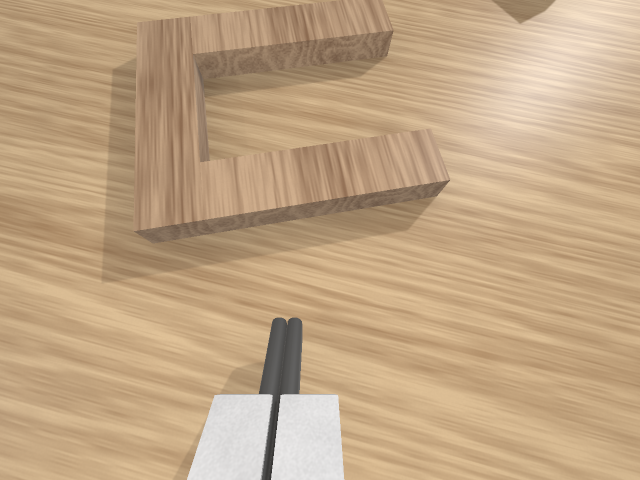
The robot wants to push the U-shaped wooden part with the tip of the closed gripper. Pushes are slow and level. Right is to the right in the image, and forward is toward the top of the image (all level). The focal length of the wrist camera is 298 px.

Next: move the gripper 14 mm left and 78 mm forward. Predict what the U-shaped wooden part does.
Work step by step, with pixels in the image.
The push goes from (287, 329) to (262, 153).
In the image, it goes mostly up.
The center of mass is at (259, 108). Projected to the push's height, it's at (258, 103).
The push's line passes through the center of mass.
Pushing up, through the center of mass, slides it with almost no turn.
Answer: It slides along with almost no turn.
